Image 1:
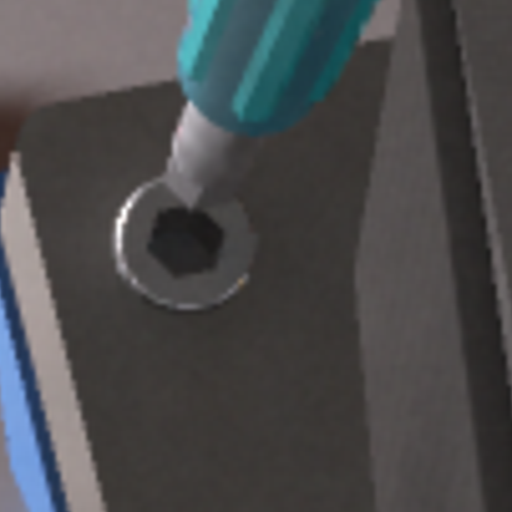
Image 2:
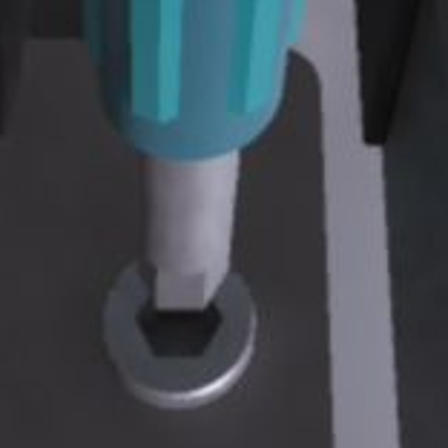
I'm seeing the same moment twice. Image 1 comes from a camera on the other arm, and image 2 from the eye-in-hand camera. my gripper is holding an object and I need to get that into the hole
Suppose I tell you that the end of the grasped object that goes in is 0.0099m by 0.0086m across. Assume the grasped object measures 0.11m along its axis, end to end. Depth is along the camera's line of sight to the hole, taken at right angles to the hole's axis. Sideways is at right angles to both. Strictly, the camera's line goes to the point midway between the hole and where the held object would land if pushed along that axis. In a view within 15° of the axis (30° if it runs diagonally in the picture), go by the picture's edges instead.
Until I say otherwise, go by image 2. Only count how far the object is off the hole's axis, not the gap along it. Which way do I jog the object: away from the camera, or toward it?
away
